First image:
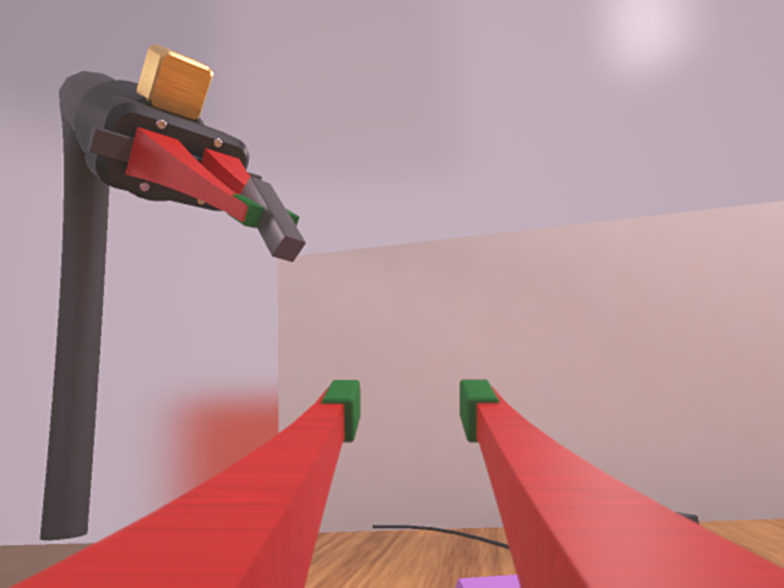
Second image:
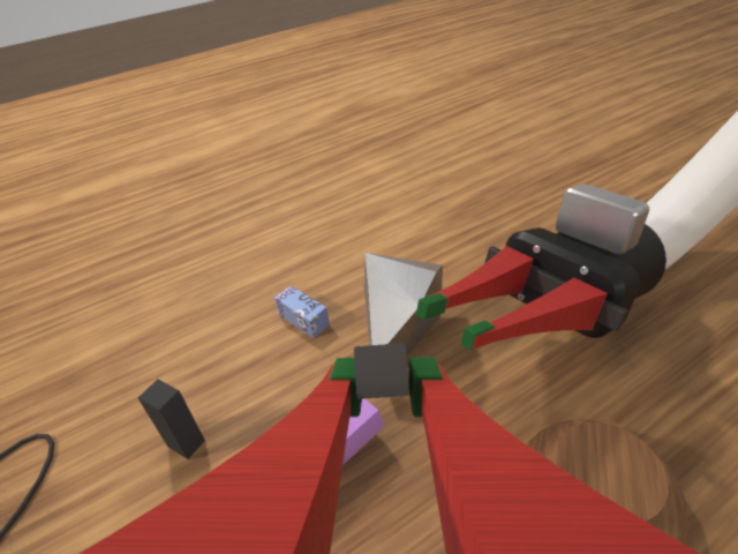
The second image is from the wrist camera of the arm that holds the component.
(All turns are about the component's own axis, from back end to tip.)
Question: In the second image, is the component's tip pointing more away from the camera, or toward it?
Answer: Away

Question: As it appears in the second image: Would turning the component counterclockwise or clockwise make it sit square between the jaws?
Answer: Clockwise
